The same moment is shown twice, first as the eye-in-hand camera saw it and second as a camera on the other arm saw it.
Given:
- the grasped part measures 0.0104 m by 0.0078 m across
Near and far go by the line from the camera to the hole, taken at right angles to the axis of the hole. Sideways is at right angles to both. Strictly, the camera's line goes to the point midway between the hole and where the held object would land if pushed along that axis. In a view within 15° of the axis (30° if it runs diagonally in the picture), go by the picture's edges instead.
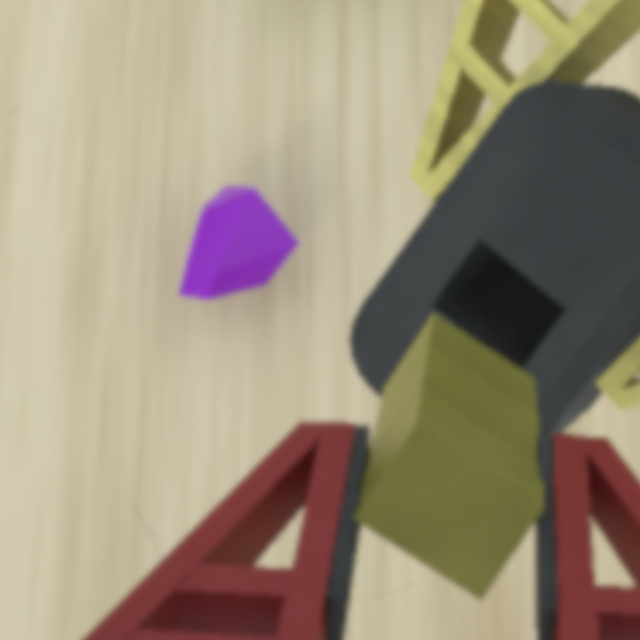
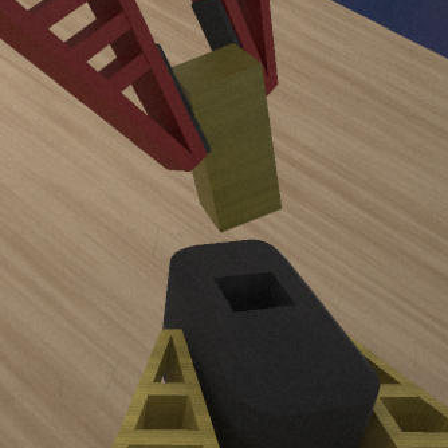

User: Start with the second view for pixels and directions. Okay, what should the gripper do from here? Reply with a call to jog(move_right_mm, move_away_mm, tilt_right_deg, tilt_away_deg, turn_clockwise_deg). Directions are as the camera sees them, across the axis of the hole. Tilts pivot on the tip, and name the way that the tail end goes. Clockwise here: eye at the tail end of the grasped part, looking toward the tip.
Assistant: jog(4.5, -0.2, 14, 13, 2)

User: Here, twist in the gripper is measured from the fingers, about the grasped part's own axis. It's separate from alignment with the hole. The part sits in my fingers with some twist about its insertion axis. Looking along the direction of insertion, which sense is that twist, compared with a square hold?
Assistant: Clockwise

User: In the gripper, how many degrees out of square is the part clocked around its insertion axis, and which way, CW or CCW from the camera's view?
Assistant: 30° CW
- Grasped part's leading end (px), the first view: [459, 382]
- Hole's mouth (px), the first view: [497, 307]
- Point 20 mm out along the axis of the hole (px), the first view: [429, 337]
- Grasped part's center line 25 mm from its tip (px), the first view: [449, 501]
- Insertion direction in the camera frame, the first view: [0.29, 0.08, 0.95]
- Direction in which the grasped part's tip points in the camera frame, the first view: [0.00, -0.06, 1.00]
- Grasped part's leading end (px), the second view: [239, 206]
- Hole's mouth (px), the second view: [253, 291]
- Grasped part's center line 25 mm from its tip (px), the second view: [214, 77]
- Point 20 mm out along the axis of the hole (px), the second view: [272, 194]
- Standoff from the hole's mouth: 16 mm
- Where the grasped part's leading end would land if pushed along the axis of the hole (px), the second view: [226, 283]
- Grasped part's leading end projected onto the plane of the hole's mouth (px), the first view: [512, 352]

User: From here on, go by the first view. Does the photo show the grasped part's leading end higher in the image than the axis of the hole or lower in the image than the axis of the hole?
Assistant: Lower

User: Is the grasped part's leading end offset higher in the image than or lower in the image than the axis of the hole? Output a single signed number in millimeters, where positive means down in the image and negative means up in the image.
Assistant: 4
